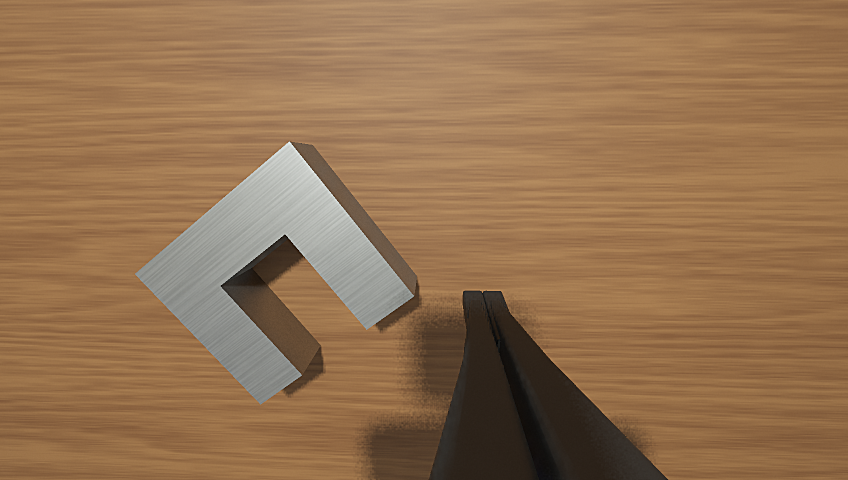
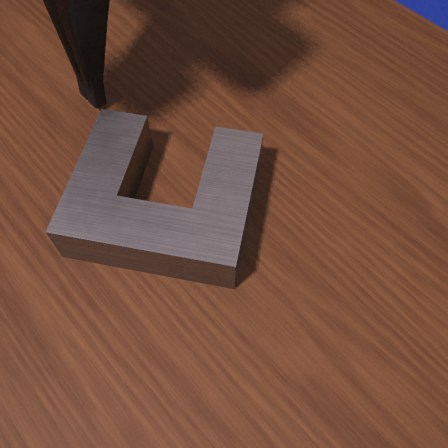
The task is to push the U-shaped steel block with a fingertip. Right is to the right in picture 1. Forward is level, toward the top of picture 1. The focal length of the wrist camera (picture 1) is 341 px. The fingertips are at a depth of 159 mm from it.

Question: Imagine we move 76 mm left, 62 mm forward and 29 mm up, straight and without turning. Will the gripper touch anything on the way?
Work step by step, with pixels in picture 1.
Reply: Path of the gripper's tip: [481, 297] to [280, 159]
Height above the table: 4 mm to 33 mm
After 36 mm, a finger hits the U-shaped steel block at [400, 279].
Answer: Yes.

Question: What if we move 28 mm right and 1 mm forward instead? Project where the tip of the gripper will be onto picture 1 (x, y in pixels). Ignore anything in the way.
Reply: [543, 296]
